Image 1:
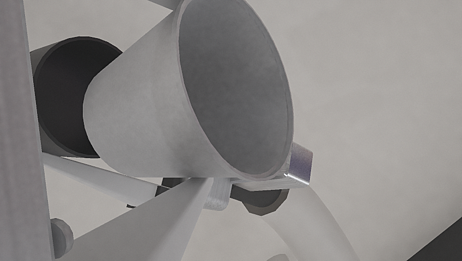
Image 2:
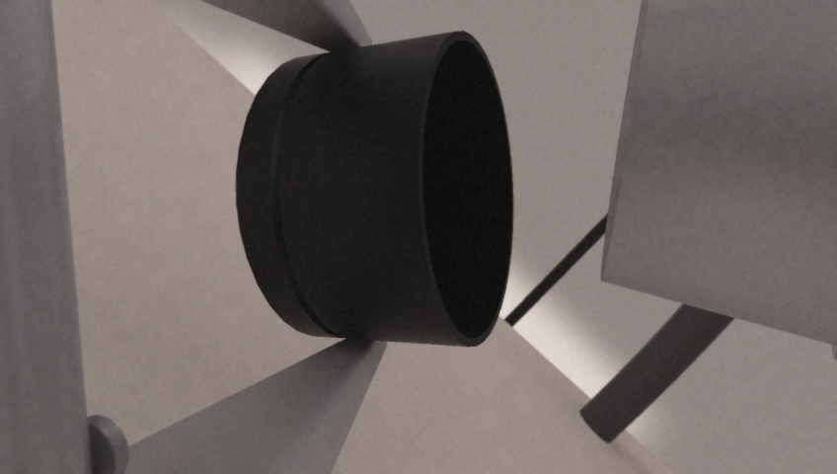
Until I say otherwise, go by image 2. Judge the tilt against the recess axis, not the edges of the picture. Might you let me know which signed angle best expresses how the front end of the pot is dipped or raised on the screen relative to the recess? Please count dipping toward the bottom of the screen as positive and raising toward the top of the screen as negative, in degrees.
-9.8°

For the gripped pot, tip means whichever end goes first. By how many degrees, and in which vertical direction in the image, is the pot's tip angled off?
9.8° up

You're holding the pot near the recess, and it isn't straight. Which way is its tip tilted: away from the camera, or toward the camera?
toward

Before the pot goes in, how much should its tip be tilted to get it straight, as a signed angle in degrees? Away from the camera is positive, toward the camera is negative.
+4.6°

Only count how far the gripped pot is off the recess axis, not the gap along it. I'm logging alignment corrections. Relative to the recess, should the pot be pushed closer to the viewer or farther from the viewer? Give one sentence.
It should be pushed farther from the viewer.

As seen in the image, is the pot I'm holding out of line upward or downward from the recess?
upward
